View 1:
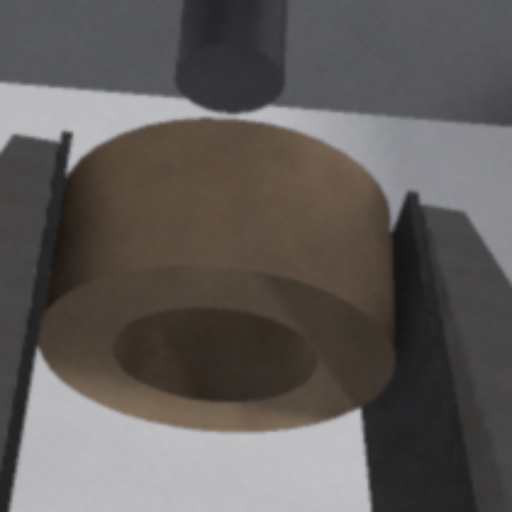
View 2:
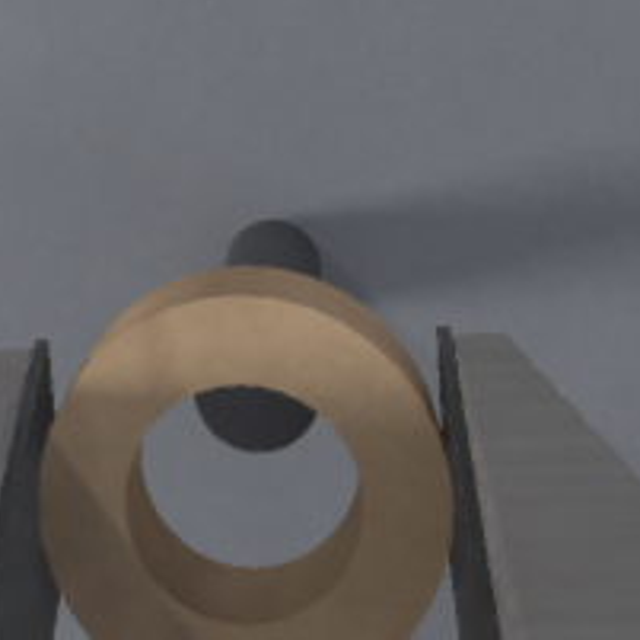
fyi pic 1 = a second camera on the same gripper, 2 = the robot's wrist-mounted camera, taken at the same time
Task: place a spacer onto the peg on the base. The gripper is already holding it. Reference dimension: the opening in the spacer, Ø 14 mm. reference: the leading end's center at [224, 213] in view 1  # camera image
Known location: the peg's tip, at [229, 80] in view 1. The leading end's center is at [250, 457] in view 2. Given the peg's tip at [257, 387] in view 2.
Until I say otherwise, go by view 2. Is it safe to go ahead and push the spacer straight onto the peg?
Yes. It's lined up and straight, so guide it straight on.
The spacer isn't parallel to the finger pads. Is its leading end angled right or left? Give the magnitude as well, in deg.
right, 0.1°
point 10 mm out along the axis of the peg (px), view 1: [221, 182]
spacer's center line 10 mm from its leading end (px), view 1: [216, 337]
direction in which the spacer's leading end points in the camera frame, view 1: [0.08, -0.74, 0.66]
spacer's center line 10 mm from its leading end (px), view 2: [244, 498]
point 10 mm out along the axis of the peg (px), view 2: [253, 420]
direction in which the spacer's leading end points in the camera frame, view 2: [0.11, 0.02, 0.99]
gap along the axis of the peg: 13.6 mm
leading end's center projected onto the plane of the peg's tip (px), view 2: [256, 408]
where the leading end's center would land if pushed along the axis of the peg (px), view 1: [235, 70]
